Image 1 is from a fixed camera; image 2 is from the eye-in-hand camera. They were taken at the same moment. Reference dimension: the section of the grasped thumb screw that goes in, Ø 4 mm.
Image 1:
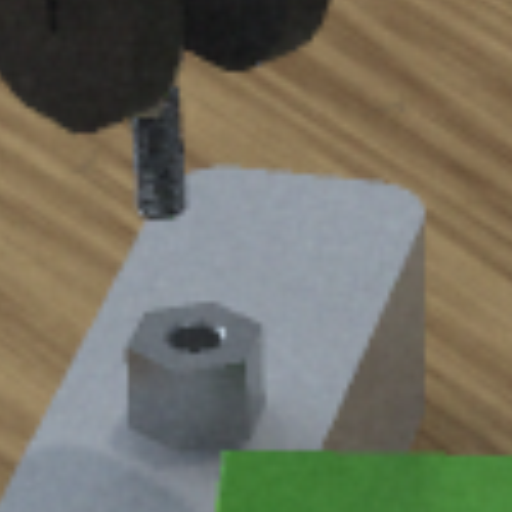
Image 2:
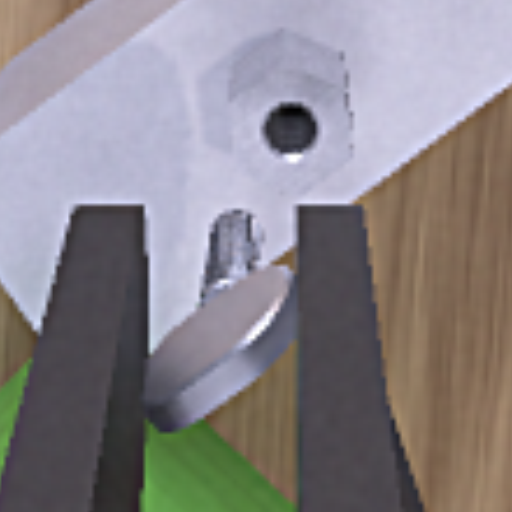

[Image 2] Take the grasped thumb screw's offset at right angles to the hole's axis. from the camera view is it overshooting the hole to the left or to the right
to the left
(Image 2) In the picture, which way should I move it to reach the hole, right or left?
right
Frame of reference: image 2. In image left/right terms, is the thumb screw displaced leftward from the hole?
Yes
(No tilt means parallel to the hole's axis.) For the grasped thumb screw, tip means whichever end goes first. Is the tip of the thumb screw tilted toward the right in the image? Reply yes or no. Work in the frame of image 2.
yes
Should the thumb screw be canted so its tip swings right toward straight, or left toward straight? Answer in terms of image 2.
Left
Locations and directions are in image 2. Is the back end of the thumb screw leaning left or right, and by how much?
Left, 3°
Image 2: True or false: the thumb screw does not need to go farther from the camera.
True
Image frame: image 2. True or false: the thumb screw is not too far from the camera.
False
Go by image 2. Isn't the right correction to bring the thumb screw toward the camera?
Yes
